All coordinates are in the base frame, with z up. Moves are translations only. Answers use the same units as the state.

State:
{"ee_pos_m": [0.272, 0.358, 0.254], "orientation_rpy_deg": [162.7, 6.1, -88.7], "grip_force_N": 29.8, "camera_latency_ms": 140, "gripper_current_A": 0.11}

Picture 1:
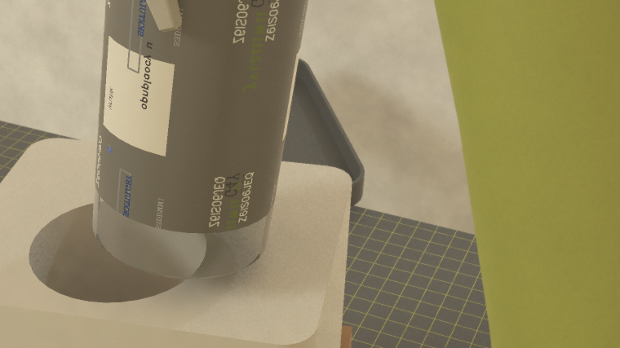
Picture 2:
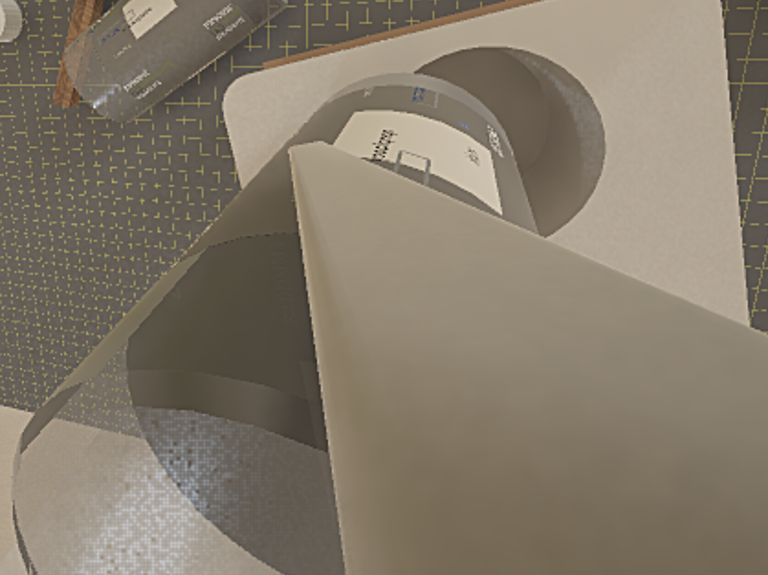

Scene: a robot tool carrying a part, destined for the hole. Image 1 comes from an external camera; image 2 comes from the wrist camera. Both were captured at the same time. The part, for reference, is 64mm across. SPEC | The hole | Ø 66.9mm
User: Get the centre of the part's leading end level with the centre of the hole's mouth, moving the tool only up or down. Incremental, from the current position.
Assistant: [0.000, 0.000, -0.011]
